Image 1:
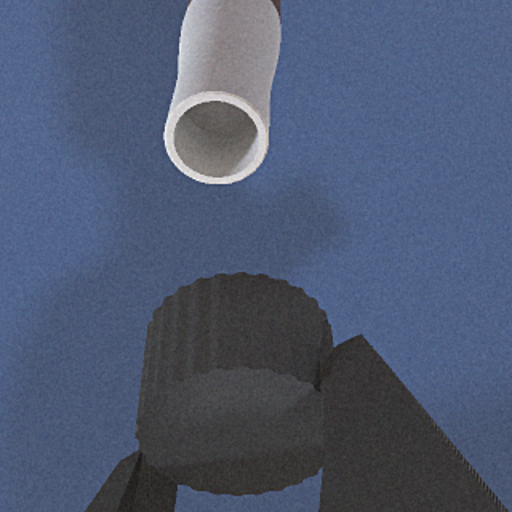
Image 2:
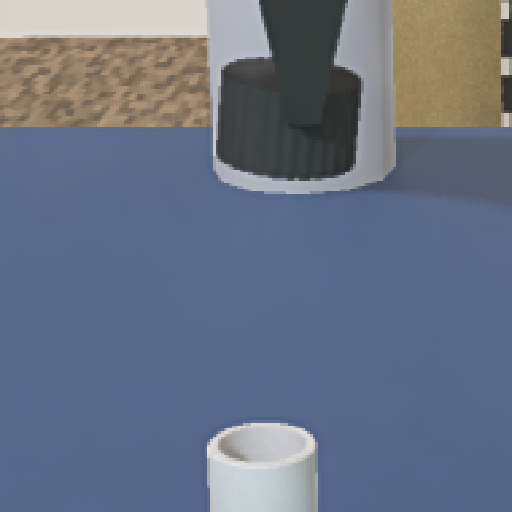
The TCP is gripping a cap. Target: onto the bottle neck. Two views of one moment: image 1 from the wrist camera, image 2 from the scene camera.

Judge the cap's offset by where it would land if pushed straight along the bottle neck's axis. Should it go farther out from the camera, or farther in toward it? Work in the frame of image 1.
Farther in toward the camera, 2.0 mm.
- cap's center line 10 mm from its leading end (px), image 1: (239, 412)
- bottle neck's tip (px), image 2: (261, 443)
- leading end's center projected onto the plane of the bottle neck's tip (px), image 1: (250, 154)
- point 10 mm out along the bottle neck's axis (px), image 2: (259, 381)
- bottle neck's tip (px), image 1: (216, 140)

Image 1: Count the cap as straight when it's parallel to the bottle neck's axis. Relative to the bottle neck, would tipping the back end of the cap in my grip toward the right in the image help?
No

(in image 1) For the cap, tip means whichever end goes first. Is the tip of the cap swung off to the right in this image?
No.
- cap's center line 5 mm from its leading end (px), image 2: (287, 126)
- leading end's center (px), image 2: (285, 158)
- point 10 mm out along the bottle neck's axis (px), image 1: (211, 171)
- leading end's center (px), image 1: (239, 340)
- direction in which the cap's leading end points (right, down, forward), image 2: [-0.08, 0.97, 0.23]
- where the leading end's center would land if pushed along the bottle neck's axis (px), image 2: (295, 434)

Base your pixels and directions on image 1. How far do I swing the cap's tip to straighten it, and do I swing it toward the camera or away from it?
6°, away from the camera

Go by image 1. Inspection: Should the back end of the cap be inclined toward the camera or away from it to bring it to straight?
The back end should be inclined 6° toward the camera.
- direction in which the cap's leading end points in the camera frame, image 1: [-0.02, -0.61, 0.80]

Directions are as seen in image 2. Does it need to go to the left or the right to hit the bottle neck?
left

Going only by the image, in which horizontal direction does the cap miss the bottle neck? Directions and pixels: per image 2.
Rightward
